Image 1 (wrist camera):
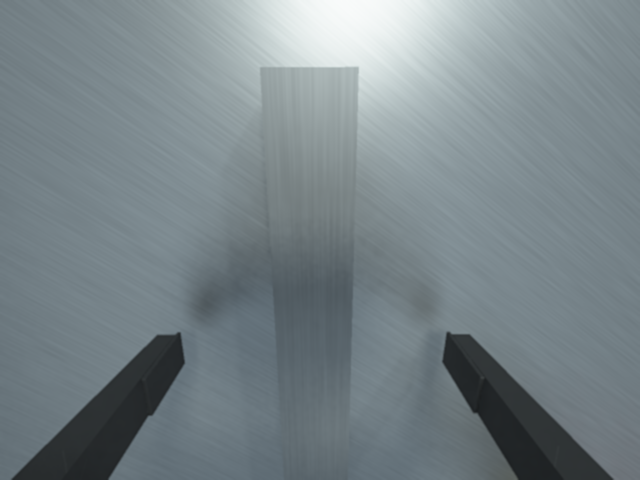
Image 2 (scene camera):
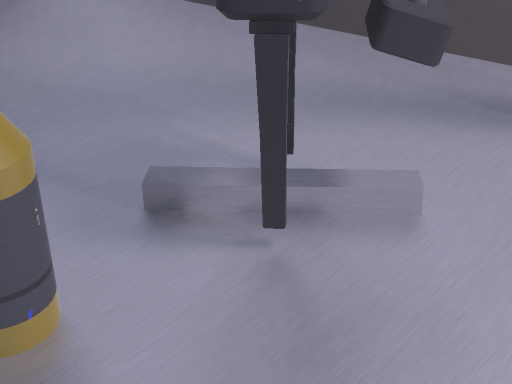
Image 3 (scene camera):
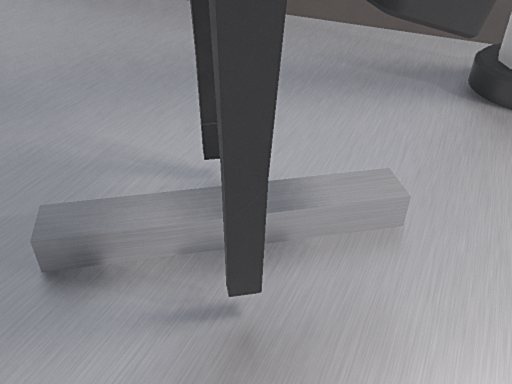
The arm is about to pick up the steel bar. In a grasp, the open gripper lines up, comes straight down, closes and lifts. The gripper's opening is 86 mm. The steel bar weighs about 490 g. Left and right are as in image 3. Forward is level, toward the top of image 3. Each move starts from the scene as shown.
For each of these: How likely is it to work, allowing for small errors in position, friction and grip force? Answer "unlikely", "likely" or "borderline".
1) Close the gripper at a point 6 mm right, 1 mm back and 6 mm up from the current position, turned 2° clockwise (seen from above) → borderline
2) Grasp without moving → likely
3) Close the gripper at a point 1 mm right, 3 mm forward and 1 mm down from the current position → likely
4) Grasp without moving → likely
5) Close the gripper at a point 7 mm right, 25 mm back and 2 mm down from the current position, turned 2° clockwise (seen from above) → likely
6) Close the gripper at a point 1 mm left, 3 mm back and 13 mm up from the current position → unlikely
